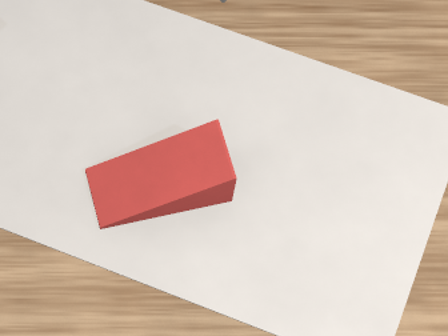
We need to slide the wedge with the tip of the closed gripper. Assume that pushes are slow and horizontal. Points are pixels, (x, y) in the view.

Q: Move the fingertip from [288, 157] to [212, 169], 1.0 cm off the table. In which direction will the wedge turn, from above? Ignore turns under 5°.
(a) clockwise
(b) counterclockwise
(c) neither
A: c
